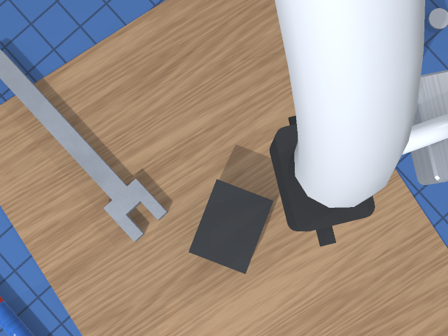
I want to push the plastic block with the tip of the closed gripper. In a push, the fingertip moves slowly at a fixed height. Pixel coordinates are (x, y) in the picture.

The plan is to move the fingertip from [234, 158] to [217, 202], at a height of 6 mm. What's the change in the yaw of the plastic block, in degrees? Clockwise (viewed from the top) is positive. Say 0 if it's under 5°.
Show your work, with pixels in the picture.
In the picture, it goes mostly down.
The center of mass is at [231, 226].
The push's line passes left of the center of mass.
Pushing down, left of the center of mass, turns it counterclockwise.
Answer: -27
